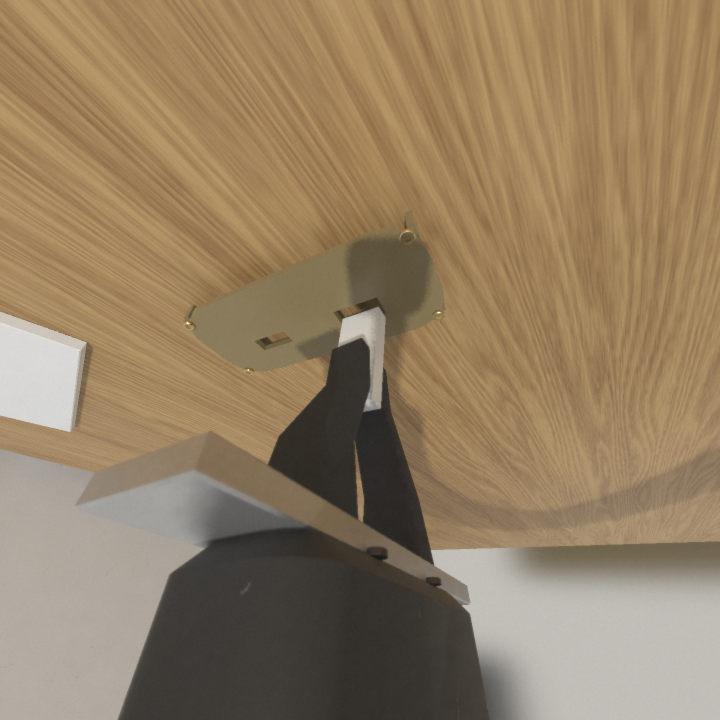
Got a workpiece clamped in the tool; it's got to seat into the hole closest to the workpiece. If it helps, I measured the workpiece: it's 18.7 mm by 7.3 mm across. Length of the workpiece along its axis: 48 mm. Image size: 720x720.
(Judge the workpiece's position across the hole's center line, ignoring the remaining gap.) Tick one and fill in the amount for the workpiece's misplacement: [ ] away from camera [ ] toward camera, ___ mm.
Away from camera, 1.3 mm
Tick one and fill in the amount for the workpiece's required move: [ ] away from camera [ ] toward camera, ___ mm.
Toward camera, 1.3 mm
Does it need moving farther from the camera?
No.
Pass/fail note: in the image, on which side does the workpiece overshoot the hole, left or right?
Right
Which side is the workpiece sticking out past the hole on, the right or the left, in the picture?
right
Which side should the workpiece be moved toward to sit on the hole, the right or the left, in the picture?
left
